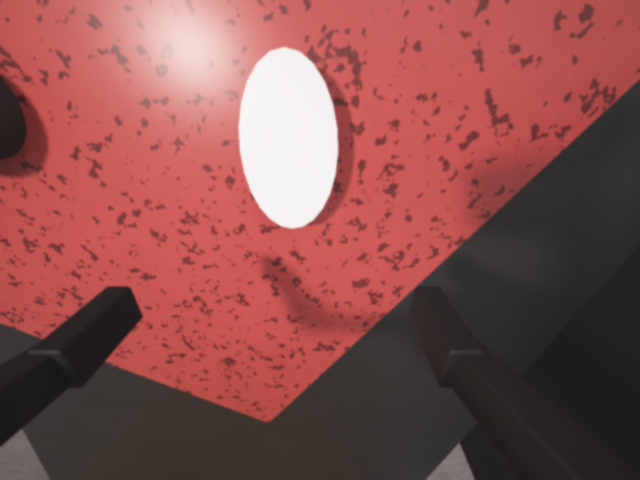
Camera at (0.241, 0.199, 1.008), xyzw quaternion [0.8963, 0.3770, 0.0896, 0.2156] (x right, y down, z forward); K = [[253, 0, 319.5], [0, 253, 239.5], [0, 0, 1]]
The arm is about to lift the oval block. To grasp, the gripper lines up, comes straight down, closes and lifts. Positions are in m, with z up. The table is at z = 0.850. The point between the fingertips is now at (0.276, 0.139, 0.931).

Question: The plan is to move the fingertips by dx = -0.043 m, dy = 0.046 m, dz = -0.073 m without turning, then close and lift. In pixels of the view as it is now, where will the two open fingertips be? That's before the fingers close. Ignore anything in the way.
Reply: (193, 119) and (391, 119)

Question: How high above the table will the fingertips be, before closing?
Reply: 0.007 m

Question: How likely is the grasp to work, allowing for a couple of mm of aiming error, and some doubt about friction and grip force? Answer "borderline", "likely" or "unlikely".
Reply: likely

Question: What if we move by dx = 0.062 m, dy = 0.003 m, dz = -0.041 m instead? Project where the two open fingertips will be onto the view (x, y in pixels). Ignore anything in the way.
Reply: (277, 310) and (452, 310)

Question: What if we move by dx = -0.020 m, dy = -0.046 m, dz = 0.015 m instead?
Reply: (3, 366) and (290, 366)
